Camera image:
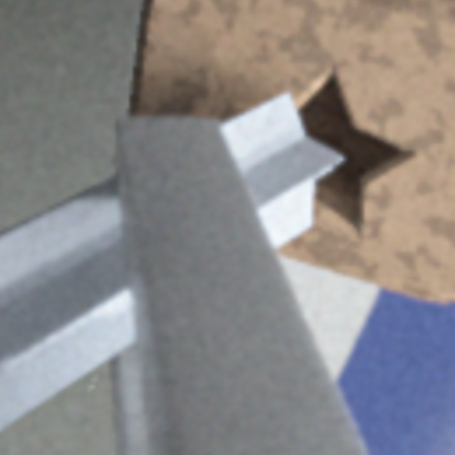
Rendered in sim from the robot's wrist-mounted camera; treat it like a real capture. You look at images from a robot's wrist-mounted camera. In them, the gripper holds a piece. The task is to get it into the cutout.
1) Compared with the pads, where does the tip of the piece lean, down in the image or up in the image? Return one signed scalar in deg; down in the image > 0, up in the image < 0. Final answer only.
6

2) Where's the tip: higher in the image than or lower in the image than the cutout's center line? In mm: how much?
Higher, 0.3 mm

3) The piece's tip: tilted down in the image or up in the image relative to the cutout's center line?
Down

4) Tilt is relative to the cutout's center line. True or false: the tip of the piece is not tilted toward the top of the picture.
True

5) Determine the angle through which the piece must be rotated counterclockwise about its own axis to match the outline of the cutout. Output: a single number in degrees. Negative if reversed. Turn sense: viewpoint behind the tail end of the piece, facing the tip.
-4

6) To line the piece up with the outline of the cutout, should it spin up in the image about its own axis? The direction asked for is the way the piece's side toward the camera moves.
No

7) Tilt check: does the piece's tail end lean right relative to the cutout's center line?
No

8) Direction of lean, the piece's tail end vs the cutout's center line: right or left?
Left
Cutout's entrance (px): (316,155)
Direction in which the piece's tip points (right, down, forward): [0.62, -0.19, 0.76]
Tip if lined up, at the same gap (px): (308,166)
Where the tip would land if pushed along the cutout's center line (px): (290,146)
